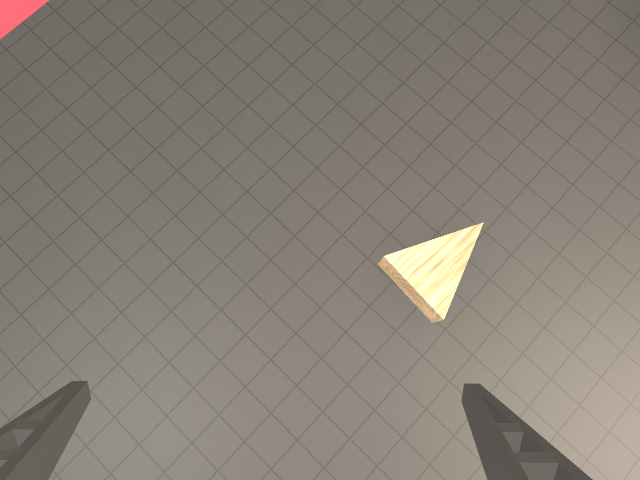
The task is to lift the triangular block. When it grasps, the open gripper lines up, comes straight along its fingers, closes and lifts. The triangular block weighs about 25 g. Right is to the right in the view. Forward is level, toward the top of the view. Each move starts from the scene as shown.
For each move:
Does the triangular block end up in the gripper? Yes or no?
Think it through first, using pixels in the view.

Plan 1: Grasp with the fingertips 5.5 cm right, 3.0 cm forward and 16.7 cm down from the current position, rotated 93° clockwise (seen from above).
Open fingertips: [385, 400] and [391, 240]
Their height above the table: 0.7 cm
Way in: clear.
The fingers overlap it by 1.5 cm from their tips.
They only catch its edge, so the first finger pushes it aside.
Answer: No

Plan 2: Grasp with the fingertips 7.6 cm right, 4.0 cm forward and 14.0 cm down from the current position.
Open fingertips: [346, 295] and [518, 296]
Their height above the table: 3.4 cm
Way in: clear.
Between the pads: nothing. They close 0.5 cm short of it.
Answer: No
